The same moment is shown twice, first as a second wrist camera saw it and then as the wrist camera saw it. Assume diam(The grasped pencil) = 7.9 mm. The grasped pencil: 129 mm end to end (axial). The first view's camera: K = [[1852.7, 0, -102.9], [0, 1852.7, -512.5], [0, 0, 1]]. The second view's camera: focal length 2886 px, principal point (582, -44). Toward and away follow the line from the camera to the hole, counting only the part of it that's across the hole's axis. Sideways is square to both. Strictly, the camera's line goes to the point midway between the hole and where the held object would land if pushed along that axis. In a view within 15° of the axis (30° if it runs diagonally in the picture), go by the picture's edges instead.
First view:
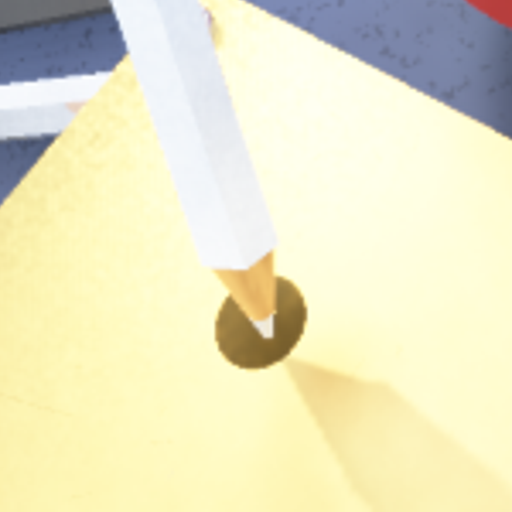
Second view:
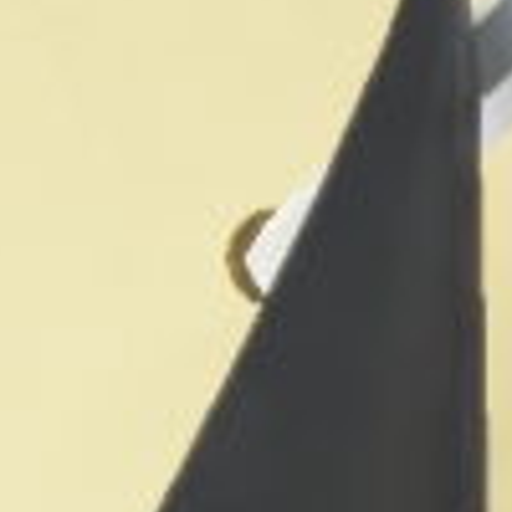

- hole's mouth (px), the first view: (260, 321)
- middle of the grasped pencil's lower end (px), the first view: (268, 334)
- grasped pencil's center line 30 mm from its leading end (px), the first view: (167, 35)
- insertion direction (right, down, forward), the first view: [0.52, 0.74, 0.42]
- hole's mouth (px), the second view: (277, 257)
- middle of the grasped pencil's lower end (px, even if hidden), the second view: (265, 286)
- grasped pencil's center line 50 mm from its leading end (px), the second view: (421, 138)
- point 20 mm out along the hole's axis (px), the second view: (249, 224)
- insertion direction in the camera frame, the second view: [0.01, 0.23, 0.97]
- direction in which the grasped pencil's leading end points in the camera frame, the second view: [-0.32, 0.31, 0.89]
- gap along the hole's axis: 1.5 mm
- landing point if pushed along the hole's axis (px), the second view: (267, 288)
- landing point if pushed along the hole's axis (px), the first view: (276, 344)
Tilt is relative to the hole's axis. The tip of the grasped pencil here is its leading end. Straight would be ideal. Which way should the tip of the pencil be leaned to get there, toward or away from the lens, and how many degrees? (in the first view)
Away from the lens, 10°
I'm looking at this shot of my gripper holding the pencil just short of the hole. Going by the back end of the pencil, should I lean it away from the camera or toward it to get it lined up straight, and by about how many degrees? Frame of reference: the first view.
Toward the camera, 10°
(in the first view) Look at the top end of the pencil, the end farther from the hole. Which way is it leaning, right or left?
Right
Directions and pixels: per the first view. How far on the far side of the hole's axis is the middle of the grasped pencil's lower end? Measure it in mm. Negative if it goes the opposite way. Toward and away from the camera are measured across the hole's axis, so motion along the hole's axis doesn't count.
-2.8
